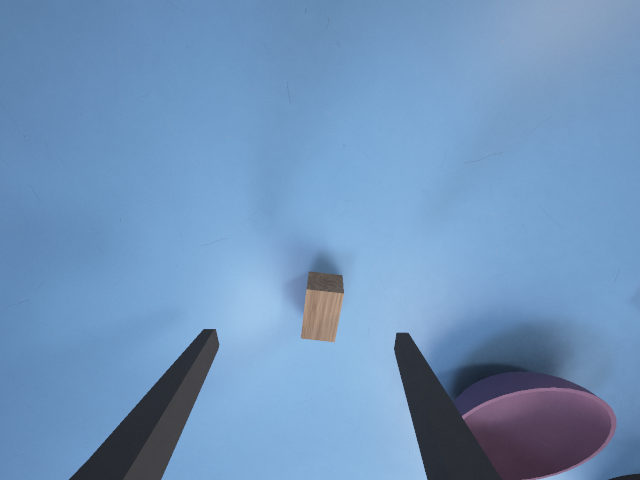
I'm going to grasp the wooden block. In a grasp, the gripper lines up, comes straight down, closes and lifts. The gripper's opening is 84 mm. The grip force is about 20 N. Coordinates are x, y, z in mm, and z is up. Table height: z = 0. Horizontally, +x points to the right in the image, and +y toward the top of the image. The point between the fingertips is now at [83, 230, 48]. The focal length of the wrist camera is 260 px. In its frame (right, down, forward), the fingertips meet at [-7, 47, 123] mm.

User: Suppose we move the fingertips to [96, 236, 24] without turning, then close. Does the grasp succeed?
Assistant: No

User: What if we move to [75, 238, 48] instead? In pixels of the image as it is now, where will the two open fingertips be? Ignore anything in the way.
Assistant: [197, 323] and [379, 326]

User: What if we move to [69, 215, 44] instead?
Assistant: [196, 352] and [361, 355]

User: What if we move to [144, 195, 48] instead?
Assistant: [343, 388] and [505, 392]

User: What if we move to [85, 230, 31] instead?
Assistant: [232, 313] and [390, 316]
